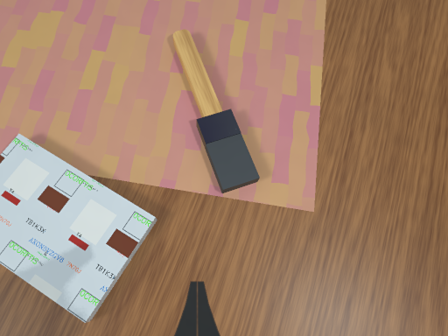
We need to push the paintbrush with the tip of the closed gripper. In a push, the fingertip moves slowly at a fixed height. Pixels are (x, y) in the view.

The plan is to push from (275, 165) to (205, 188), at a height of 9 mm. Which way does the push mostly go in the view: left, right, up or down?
left

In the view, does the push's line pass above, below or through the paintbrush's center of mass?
Below it

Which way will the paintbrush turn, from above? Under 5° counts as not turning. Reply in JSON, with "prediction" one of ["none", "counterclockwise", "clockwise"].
{"prediction": "clockwise"}
